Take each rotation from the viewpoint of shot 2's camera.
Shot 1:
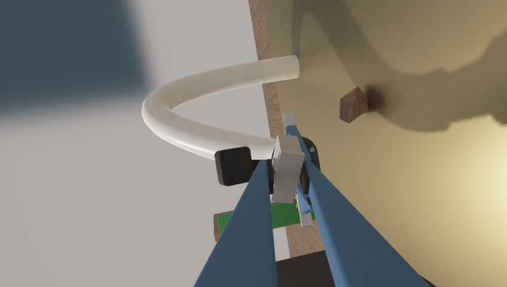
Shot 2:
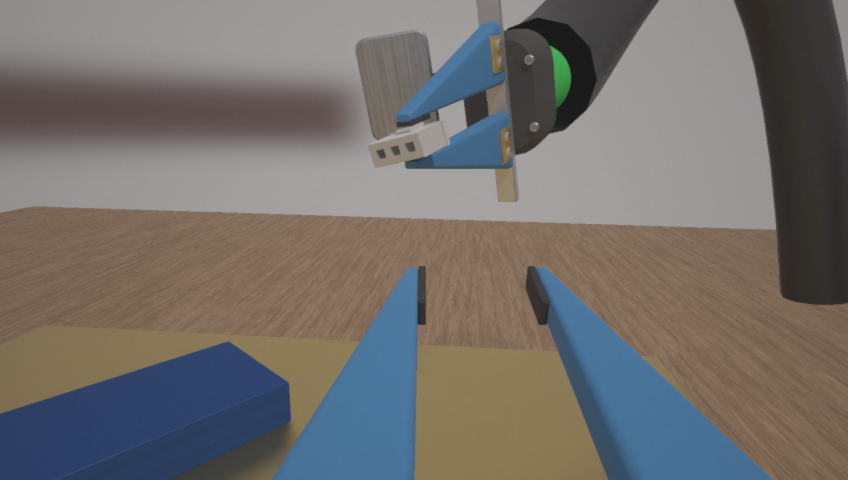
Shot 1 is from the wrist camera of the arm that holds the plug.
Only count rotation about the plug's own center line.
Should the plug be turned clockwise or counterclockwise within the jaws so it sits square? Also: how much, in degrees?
clockwise, 8 degrees
